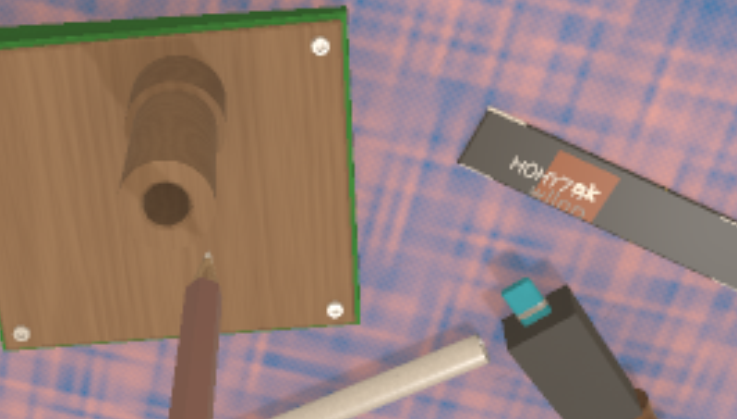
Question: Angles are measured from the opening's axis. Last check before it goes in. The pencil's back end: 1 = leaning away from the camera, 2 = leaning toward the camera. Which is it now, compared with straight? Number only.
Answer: 1

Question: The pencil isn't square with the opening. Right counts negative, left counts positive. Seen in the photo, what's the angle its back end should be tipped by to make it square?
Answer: -2°

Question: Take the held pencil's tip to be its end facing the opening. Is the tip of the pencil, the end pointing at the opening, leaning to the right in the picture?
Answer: Yes

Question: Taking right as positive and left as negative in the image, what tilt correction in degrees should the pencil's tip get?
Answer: -2°

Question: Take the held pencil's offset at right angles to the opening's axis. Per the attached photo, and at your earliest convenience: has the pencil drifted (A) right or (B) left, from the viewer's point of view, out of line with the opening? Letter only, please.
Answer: A

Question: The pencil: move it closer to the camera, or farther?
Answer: Closer
